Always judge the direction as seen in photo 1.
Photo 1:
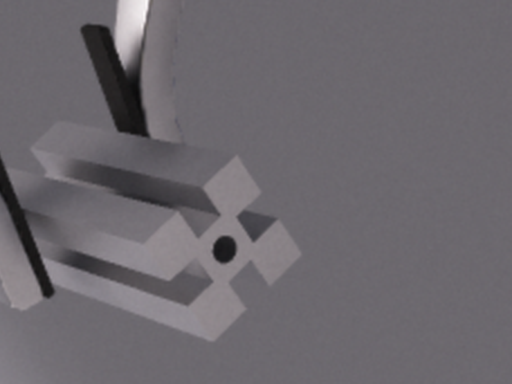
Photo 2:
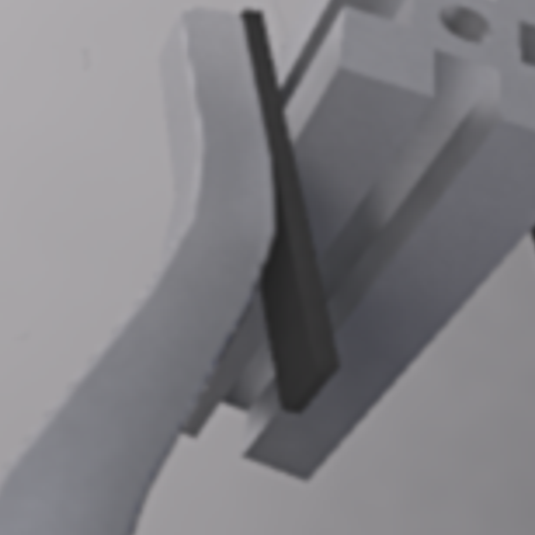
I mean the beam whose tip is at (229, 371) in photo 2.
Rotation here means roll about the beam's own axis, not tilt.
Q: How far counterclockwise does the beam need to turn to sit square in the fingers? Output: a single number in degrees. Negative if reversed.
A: -15
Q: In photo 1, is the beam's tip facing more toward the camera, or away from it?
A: Toward
